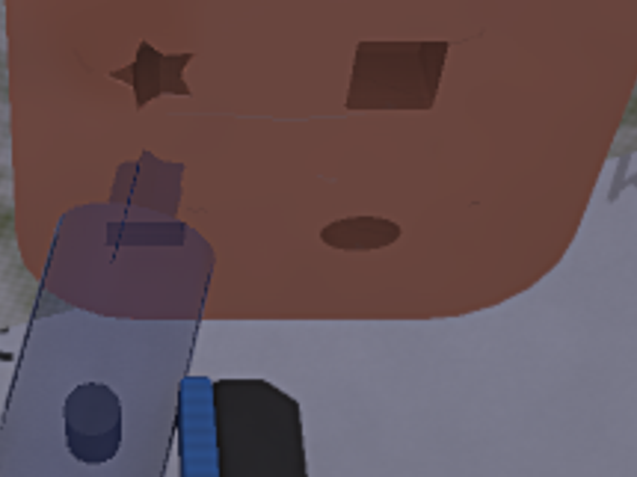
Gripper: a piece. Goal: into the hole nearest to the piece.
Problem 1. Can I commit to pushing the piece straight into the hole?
Not yet. Tilt the piece's rear end 15 degrees right and 12 degrees towards the camera, pivoting on its tip. Shift the piece 5.1 mm towards the camera. Then push it straight in.
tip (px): (155, 169)
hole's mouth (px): (154, 76)
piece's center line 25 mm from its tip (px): (79, 458)
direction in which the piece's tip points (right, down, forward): [0.24, -0.87, 0.43]
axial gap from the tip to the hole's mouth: 5.2 mm
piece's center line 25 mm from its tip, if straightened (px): (168, 430)
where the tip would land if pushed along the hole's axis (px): (152, 123)
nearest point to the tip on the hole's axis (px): (156, 121)
